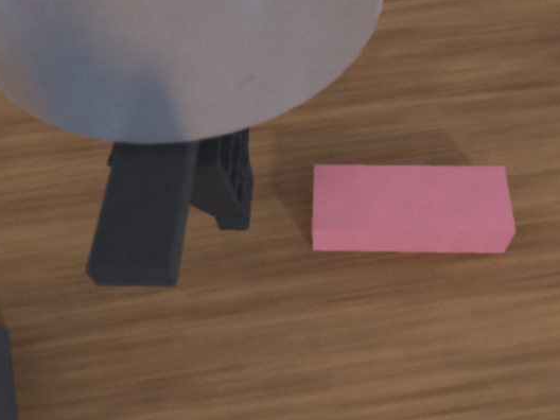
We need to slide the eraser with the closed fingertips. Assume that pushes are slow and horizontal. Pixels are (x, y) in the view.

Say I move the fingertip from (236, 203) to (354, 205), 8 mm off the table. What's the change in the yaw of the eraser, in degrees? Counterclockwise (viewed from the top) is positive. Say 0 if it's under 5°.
0
